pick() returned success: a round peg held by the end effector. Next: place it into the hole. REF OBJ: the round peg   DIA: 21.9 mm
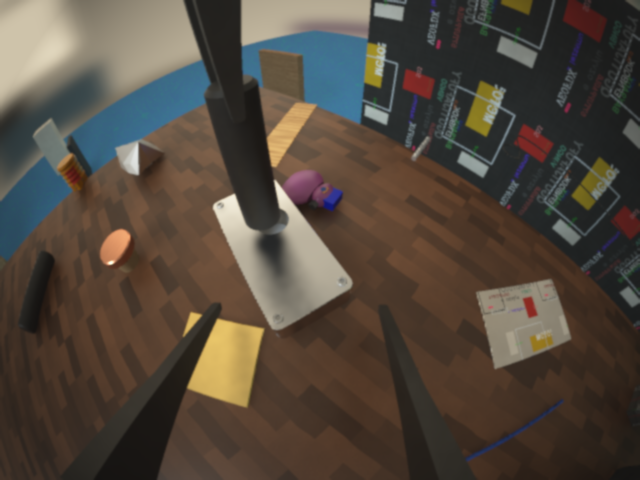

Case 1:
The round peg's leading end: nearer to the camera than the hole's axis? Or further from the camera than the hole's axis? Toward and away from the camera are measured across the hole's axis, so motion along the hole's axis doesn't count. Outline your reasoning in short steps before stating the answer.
Lower end at [262, 217], hole at [271, 220]
Gap along the axis ≈ 10.9 mm
Pushed straight in, it lands at [266, 229]
Its miss has a component of 6.9 px nearer to the camera
Scale that way ≈ 1.21 px/mm
Offset = 6.9 / 1.21 = 5.7 mm
Answer: nearer
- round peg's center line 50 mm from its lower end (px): [244, 147]
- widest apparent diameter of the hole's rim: 34 px
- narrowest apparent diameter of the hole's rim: 26 px
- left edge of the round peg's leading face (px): [248, 222]
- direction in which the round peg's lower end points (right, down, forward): [-0.01, 0.57, 0.82]
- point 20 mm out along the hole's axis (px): [266, 198]
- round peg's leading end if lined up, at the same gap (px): [268, 209]
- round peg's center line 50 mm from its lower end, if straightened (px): [244, 147]
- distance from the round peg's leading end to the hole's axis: 7.5 mm
